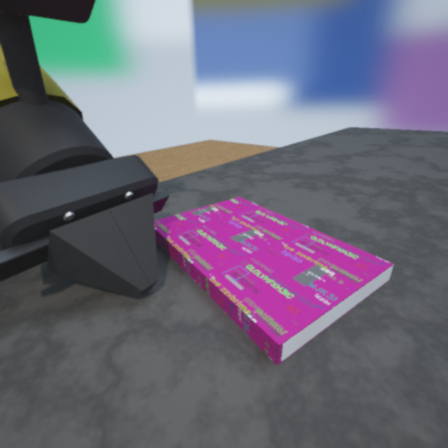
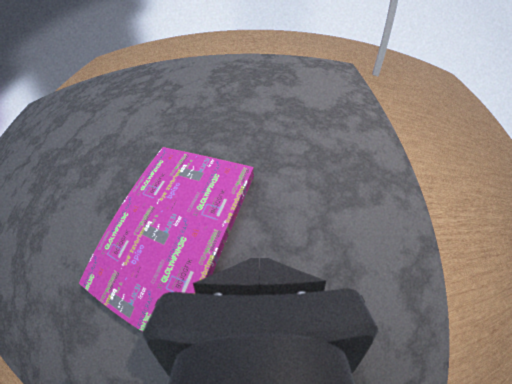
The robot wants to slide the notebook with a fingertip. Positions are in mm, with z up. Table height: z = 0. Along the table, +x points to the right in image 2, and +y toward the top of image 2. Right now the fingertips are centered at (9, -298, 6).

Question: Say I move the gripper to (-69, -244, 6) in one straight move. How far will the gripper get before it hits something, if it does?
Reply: About 19 mm

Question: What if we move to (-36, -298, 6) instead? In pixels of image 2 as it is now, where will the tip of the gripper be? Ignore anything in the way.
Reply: (190, 262)

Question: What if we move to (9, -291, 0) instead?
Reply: (259, 256)

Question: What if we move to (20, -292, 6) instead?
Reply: (275, 255)

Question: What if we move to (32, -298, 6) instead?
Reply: (295, 263)

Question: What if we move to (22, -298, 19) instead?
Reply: (281, 258)

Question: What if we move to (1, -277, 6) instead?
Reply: (247, 234)
